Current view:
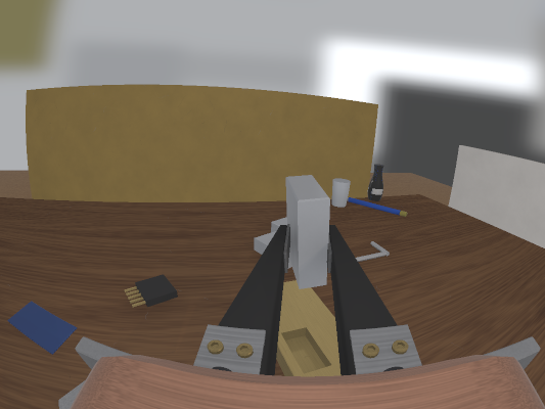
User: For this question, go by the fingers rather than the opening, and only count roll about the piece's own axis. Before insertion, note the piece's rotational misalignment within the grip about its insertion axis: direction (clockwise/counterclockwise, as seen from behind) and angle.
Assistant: Counterclockwise, 13°
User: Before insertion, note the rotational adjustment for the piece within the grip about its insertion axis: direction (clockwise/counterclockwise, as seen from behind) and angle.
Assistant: Clockwise, 13°
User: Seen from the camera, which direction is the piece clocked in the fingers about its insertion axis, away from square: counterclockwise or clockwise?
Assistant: counterclockwise
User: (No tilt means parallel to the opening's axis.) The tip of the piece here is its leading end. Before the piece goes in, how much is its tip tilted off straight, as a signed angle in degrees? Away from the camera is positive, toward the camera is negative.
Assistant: +7°
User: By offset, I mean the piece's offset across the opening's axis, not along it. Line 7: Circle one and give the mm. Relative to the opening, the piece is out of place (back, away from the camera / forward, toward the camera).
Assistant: Back, away from the camera, 19 mm
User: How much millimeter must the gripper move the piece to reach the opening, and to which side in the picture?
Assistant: 4 mm to the right
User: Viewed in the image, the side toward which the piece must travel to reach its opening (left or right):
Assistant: Right
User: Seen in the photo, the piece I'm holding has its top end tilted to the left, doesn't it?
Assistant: Yes
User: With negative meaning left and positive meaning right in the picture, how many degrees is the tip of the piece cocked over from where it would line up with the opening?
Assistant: 5°
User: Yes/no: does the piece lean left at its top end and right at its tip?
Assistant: yes
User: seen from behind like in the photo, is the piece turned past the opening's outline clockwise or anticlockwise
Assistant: clockwise
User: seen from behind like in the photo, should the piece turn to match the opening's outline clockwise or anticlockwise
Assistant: anticlockwise
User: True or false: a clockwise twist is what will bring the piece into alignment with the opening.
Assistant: False
